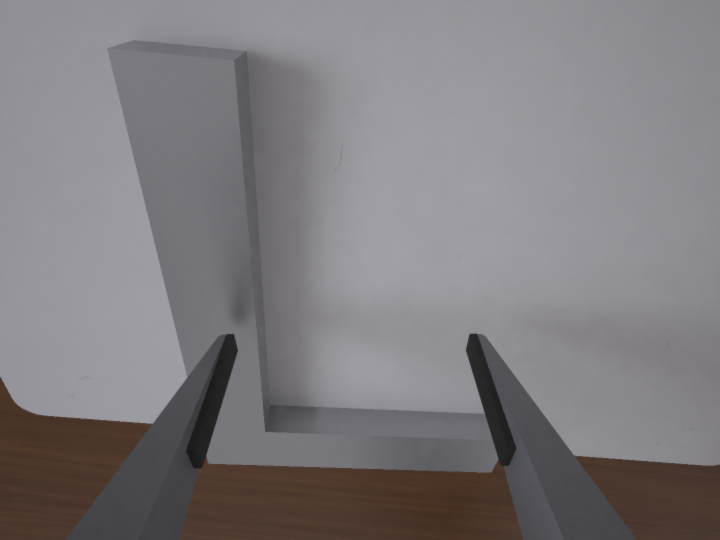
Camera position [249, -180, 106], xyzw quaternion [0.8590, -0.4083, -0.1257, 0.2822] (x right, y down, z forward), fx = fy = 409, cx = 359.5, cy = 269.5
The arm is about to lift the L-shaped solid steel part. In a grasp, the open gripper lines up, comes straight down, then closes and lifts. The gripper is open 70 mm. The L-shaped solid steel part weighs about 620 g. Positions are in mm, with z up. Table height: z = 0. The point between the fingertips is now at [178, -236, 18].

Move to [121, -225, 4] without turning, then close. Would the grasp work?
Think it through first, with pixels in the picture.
Open fingertips: [144, 384] and [328, 383]
Their height above the table: 4 mm
Way in: clear.
The fingers overlap it by 8 mm from their tips.
Width at the pads: 25 mm
Once gripped, the pads press on it head-on.
Weight: about 620 g
Center of mass: [295, 373], 25 mm horizontally from the middle of where it's gripped
The pads can hold that.
Answer: Yes

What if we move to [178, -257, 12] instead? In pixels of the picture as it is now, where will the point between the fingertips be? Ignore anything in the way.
[401, 356]

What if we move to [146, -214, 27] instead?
[229, 389]

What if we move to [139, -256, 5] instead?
[329, 395]

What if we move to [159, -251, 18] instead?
[350, 390]

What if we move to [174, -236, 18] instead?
[344, 348]
